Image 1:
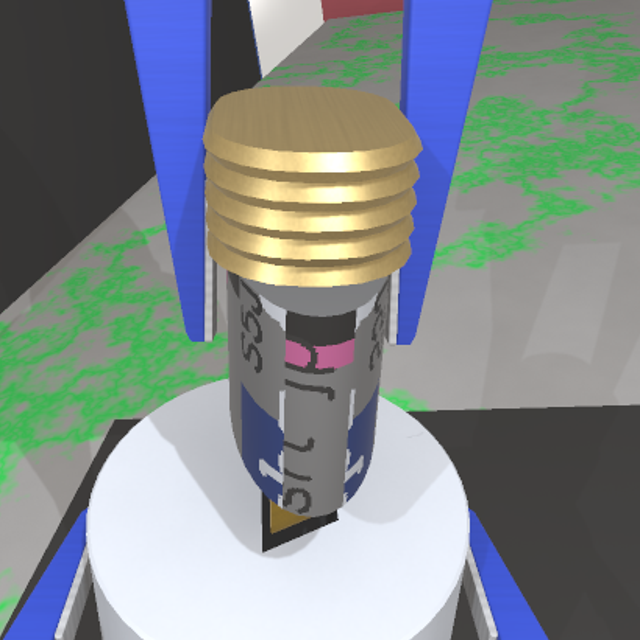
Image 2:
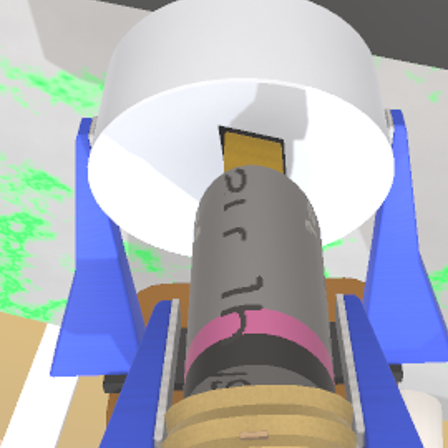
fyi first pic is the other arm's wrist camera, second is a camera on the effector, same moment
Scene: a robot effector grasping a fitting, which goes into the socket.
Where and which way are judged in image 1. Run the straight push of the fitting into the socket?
No. Shift the fitting 0.8 mm toward the viewer. Then slide it straight in.

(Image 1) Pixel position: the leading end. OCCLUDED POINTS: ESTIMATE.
(298, 465)

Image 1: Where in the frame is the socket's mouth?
(296, 470)

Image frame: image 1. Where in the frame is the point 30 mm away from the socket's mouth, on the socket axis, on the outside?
(300, 332)

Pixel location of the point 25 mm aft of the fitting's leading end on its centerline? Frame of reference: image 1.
(301, 351)

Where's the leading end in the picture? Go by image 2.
(257, 174)

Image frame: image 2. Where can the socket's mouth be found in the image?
(256, 174)

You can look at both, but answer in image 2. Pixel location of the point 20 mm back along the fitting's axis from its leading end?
(259, 263)

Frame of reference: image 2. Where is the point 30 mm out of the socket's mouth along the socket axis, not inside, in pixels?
(257, 314)

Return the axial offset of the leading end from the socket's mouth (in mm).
0.6 mm

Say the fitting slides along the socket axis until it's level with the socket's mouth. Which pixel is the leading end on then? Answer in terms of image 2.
(257, 171)

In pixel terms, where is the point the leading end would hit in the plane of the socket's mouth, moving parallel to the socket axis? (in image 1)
(298, 467)

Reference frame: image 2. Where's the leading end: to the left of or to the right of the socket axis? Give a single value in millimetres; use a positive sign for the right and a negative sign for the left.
0.4

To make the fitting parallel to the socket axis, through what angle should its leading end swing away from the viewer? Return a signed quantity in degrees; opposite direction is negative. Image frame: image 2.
0
